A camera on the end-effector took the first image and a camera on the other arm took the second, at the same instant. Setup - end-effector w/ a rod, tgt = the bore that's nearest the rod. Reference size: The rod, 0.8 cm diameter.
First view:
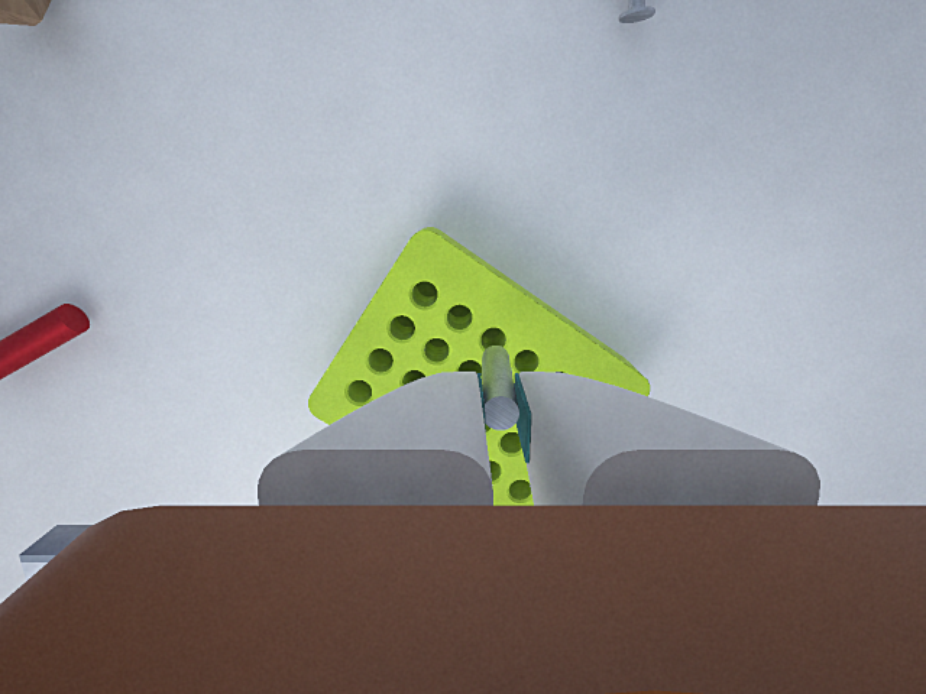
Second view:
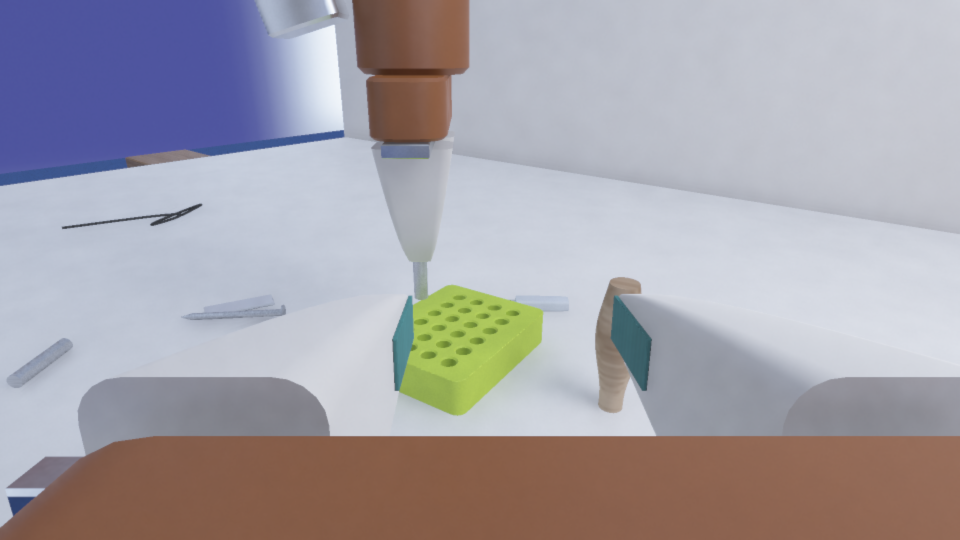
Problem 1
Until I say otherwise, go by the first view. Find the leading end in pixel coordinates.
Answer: (495, 358)

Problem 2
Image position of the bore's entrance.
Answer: (493, 340)

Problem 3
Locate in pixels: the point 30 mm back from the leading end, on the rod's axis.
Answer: (499, 396)

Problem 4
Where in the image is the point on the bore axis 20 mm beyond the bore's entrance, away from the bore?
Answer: (497, 359)

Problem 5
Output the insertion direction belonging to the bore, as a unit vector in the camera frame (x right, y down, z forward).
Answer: [0.00, -0.28, 0.96]

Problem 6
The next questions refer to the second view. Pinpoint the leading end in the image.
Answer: (421, 296)

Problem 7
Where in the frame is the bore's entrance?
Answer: (420, 320)

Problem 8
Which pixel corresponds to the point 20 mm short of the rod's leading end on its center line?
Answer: (420, 265)

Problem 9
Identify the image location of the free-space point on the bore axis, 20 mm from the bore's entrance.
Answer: (419, 290)

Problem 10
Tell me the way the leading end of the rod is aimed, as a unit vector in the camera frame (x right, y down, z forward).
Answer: [0.00, 0.91, 0.41]

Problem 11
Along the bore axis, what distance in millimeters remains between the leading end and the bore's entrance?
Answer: 16.0 mm

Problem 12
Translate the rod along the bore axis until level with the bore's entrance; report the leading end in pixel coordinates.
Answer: (422, 321)

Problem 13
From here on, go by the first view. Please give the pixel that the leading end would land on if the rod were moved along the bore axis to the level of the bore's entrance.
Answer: (492, 343)

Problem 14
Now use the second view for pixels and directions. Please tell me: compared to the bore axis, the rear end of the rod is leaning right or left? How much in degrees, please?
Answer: 0 degrees

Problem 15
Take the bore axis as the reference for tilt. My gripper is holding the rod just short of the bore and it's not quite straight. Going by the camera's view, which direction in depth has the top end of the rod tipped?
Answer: Toward the camera

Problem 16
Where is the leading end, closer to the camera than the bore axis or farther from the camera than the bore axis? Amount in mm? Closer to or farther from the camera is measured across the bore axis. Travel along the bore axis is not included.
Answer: closer, 0.5 mm

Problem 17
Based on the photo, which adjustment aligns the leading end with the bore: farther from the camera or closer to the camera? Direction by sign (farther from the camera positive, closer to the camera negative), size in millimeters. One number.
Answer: +0.5

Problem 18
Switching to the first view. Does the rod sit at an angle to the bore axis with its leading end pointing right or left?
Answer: right
